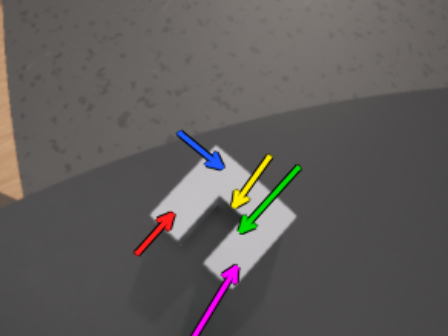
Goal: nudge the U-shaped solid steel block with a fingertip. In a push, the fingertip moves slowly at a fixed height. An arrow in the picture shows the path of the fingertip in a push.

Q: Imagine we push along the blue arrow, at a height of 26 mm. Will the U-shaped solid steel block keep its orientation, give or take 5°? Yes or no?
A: No
